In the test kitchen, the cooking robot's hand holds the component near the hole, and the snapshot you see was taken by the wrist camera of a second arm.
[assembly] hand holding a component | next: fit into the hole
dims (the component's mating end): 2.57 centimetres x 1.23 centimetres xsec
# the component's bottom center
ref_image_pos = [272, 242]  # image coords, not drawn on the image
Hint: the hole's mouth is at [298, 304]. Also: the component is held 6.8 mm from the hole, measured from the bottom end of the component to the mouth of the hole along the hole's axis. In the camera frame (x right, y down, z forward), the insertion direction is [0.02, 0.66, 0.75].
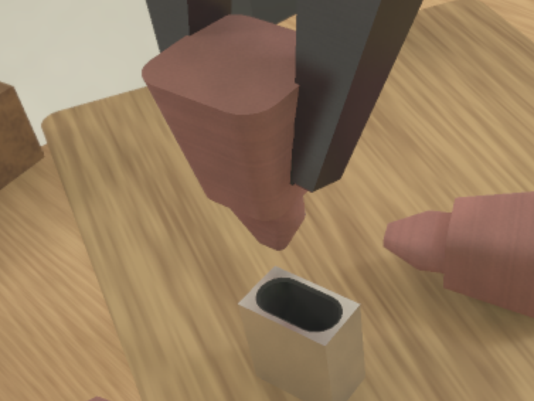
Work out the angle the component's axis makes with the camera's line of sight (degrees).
47
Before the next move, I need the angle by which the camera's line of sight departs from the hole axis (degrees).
42
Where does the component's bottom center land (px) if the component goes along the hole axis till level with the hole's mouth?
[275, 257]
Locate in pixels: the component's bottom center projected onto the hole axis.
[296, 288]
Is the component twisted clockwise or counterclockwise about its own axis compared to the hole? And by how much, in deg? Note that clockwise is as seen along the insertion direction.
0 degrees
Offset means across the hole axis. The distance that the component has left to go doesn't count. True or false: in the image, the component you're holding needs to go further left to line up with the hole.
False
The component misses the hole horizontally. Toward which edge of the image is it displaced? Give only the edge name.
left
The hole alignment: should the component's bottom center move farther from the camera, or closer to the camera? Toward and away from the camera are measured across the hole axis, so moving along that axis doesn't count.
closer
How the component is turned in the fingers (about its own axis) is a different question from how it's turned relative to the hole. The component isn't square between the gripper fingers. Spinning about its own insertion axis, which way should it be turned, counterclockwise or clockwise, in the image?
clockwise
